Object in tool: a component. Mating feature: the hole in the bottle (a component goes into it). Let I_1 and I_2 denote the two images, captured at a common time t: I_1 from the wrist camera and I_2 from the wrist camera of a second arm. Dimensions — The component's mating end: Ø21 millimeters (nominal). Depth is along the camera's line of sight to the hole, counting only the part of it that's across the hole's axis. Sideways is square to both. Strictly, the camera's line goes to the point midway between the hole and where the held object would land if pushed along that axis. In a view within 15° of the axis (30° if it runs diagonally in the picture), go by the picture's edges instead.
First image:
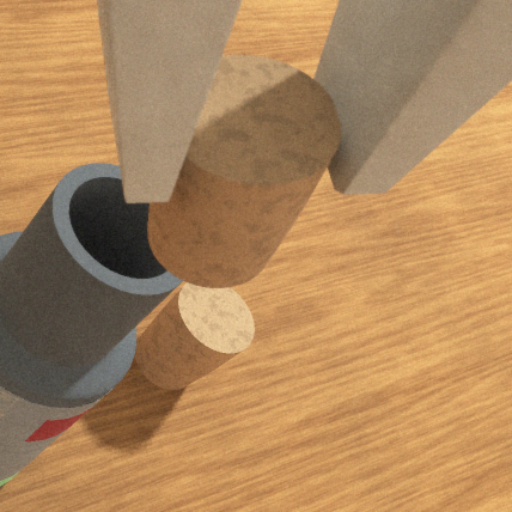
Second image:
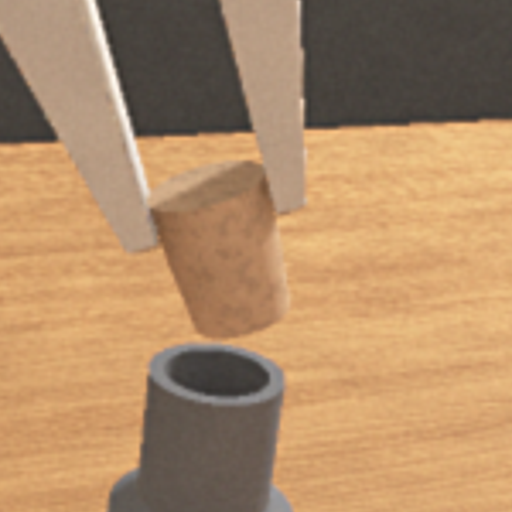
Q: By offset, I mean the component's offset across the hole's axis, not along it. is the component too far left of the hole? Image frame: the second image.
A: no
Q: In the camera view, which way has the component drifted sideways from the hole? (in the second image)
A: To the right
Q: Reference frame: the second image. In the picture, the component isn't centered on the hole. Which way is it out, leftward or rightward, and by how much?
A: Rightward, 3.5 mm
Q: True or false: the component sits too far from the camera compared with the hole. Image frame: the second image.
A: False
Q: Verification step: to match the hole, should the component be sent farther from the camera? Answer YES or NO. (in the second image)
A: YES
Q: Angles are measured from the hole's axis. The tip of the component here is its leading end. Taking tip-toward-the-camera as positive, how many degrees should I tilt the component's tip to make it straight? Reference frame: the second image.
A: 2 degrees
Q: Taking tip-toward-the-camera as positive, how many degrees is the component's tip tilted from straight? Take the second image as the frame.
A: -2 degrees
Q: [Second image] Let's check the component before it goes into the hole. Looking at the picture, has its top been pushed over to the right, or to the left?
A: Left
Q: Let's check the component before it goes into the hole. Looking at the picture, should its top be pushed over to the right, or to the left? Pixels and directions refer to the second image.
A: Right
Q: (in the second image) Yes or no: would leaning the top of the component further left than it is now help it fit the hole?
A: no
